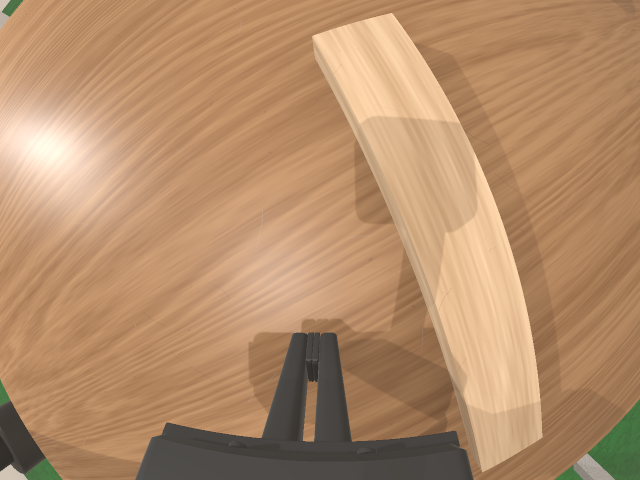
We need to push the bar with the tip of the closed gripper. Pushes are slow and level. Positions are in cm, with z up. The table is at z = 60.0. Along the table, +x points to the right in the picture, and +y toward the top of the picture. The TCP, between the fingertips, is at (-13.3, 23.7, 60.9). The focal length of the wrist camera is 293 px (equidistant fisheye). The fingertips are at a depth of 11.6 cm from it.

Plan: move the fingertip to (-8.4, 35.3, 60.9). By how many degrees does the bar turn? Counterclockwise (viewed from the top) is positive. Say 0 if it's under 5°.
-19

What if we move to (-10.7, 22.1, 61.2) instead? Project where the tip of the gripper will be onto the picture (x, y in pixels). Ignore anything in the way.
(375, 380)

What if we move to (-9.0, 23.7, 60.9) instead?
(417, 342)

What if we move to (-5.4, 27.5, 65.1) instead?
(560, 258)

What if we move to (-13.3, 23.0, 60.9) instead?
(315, 359)
